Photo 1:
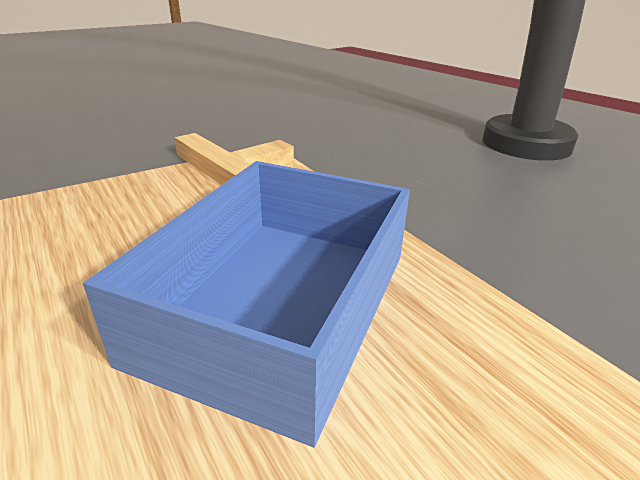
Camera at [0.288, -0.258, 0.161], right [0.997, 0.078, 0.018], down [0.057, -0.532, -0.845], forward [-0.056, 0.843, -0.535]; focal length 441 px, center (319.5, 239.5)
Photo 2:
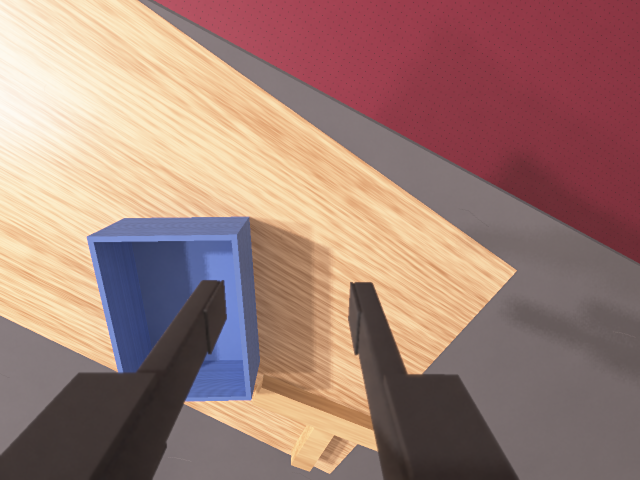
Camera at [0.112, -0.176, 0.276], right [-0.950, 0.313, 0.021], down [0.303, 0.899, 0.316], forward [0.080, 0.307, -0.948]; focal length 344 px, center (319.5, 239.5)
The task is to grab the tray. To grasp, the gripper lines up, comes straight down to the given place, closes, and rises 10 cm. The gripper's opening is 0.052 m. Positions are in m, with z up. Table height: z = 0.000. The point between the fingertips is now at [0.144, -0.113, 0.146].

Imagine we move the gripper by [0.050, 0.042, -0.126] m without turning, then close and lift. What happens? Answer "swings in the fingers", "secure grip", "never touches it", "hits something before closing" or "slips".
secure grip
